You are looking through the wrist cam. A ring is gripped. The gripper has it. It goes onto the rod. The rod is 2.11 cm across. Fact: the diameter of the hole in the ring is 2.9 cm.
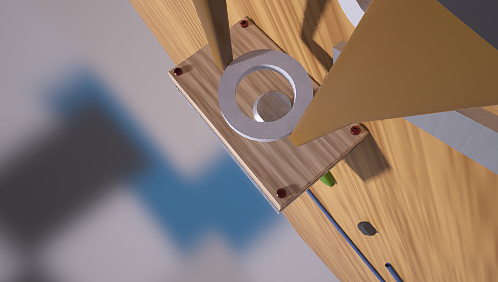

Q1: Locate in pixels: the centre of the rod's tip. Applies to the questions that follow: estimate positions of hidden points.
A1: [273, 107]

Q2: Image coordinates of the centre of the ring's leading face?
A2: [264, 97]

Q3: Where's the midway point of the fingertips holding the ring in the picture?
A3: [260, 100]

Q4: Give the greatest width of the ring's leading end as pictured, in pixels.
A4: 91

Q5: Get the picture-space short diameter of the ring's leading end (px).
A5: 86

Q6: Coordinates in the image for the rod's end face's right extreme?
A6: [291, 106]

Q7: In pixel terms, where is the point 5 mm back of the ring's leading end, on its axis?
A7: [265, 93]

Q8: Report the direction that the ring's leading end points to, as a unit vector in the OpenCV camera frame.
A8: [0.01, 0.20, 0.98]

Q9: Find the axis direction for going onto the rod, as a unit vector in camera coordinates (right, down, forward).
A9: [0.08, 0.31, 0.95]

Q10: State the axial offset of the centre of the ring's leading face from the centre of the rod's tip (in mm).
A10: 3.2

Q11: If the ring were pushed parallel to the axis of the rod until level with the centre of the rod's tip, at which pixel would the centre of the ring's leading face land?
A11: [264, 99]

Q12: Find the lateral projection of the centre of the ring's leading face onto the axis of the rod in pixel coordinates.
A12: [273, 104]

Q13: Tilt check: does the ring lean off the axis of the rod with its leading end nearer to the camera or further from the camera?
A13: further

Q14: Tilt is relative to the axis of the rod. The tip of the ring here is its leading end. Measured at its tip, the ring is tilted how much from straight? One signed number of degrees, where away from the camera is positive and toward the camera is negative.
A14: +6.7°

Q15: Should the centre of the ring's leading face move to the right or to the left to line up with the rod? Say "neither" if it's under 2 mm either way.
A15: right

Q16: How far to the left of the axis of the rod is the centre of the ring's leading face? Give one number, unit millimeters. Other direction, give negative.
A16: 4.4

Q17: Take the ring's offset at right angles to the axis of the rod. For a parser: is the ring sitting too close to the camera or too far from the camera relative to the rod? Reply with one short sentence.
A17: It is too far from the camera.

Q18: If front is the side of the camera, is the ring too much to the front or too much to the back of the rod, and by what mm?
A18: Too much to the back, 4.2 mm.

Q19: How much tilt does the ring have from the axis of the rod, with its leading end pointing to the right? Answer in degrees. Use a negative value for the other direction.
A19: -4.0

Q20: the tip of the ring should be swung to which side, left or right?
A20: right
